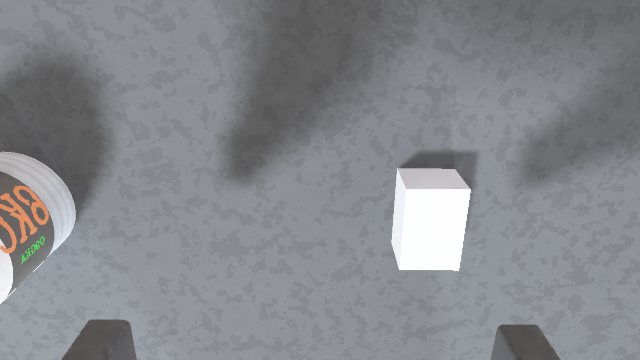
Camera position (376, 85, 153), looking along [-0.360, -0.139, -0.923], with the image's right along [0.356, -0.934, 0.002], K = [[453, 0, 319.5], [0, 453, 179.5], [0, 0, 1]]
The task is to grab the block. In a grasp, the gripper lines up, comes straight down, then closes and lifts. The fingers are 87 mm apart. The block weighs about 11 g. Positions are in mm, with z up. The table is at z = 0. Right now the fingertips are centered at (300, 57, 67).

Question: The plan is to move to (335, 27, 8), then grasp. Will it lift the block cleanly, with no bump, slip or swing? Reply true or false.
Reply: true

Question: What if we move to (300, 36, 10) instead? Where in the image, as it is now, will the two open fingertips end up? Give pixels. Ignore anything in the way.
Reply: (249, 249) and (486, 252)

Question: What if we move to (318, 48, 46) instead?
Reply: (211, 253) and (524, 257)

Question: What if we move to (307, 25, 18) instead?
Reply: (283, 255) and (531, 258)

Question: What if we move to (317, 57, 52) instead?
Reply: (170, 259) and (502, 264)

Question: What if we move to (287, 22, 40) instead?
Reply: (268, 345) and (538, 348)

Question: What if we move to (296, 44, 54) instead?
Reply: (197, 337) and (509, 341)
